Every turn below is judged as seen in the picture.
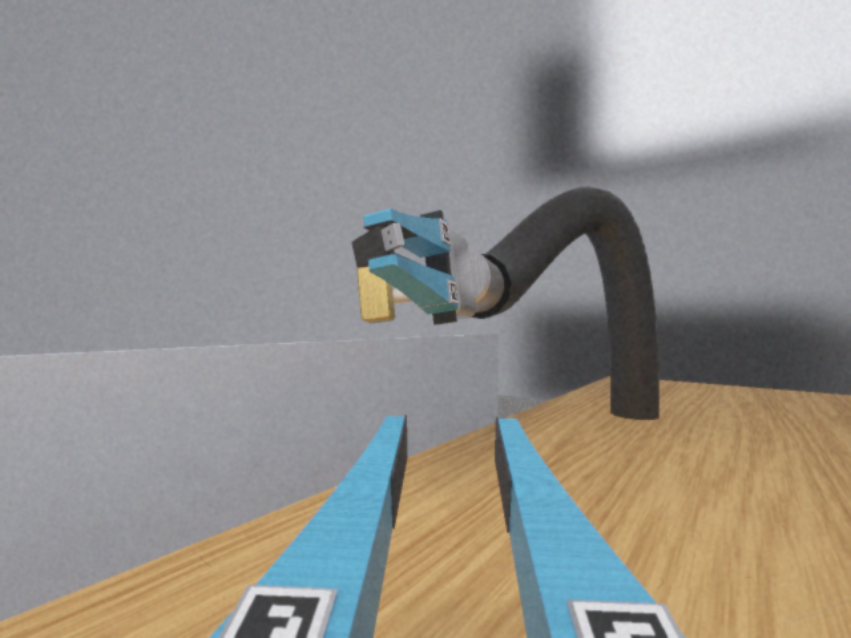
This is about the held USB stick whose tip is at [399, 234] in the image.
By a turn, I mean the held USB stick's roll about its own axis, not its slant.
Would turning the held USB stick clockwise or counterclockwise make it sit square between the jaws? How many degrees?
clockwise, 7 degrees
